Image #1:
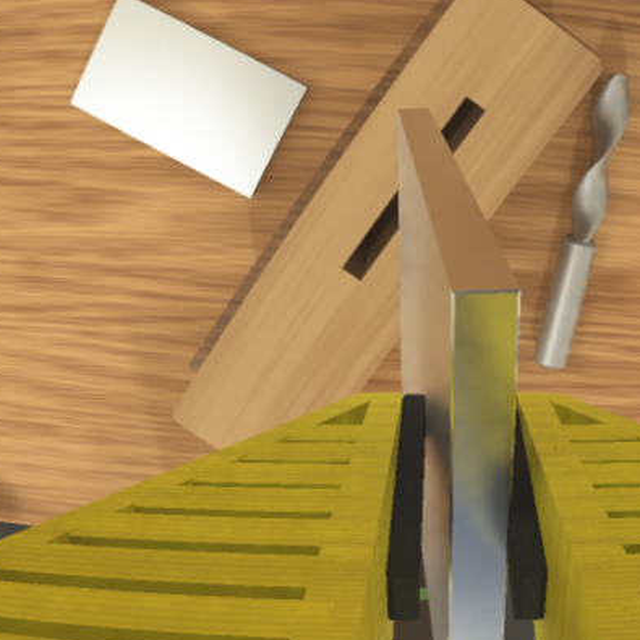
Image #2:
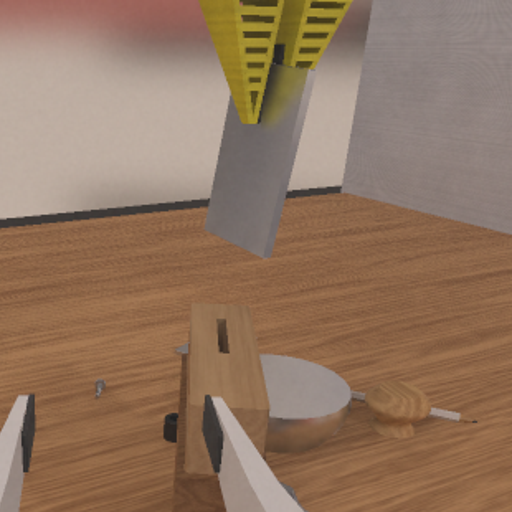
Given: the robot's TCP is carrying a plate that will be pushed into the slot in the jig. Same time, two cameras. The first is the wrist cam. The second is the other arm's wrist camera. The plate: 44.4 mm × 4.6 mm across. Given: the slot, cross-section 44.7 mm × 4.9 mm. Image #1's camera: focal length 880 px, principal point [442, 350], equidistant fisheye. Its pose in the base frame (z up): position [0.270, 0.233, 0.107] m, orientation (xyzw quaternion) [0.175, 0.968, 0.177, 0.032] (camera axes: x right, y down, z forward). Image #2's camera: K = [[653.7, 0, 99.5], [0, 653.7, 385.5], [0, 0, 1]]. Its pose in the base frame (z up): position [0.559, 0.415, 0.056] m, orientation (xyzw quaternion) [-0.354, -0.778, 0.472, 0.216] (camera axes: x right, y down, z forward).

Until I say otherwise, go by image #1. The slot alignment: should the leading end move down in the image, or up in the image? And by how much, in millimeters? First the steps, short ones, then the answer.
Leading end at [414, 249], slot at [411, 190]
Gap along the axis ≈ 46.9 mm
Pushed straight in, it lands at [421, 194]
Its miss has a component of 4.1 px down in the image
Scale that way ≈ 4.74 px/mm
Offset = 4.1 / 4.74 = 0.9 mm
Final answer: 0.9 mm up

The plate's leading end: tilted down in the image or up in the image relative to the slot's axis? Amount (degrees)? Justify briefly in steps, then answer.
Leading end at [414, 249]
50 mm back along its center line: [445, 400]
If it were straight, that would be at [399, 370]
The difference has a component of 30.9 px down in the image
At about 8.99 px/mm, that's 30.9 / 8.99 = 3.4 mm
Its back end leans asin(3.4 / 50) = 4° that way, so its leading end points up in the image
Final answer: 4 degrees up

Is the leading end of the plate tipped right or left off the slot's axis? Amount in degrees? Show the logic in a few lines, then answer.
Leading end at [414, 249]
50 mm back along its center line: [445, 400]
If it were straight, that would be at [399, 370]
The difference has a component of 45.9 px right
At about 9.74 px/mm, that's 45.9 / 9.74 = 4.7 mm
Its back end leans asin(4.7 / 50) = 5° that way, so its leading end points left
Final answer: 5 degrees left

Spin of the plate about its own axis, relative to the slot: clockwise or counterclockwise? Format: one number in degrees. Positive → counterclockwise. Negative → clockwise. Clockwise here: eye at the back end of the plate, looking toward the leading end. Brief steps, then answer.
Across its leading end, its midline runs from [399, 250] to [428, 249]
Matched to the slot, that would run from [402, 241] to [426, 257]
So it's rolled about 36° counterclockwise
Final answer: 36

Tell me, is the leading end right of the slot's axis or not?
Yes

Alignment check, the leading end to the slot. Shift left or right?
Left
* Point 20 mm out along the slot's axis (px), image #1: [408, 209]
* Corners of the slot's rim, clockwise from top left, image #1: [466, 96], [485, 110], [360, 281], [341, 268]
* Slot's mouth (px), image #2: [222, 334]
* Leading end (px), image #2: [235, 243]
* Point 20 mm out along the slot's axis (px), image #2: [226, 297]
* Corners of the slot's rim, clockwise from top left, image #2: [216, 318], [225, 318], [229, 353], [218, 352]
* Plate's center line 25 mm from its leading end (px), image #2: [247, 189]
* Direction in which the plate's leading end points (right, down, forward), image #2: [-0.12, 0.87, 0.47]
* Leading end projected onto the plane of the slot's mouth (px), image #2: [226, 334]
